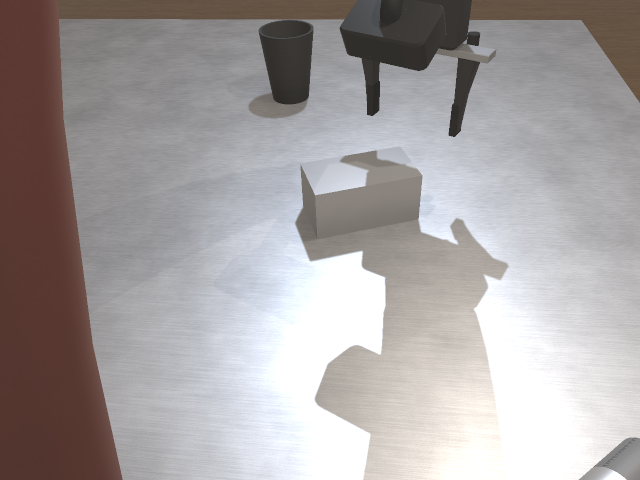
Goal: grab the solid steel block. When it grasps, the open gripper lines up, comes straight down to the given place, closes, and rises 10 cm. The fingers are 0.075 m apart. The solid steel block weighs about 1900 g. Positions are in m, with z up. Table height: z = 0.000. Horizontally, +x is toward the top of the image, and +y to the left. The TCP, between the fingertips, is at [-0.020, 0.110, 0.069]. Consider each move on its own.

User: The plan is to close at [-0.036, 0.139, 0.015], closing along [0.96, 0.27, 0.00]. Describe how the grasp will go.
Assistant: A finger hits the solid steel block on the way in.

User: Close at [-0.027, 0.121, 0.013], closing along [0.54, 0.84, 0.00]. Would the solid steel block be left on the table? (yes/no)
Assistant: yes

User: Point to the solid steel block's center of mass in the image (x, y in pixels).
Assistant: [359, 191]
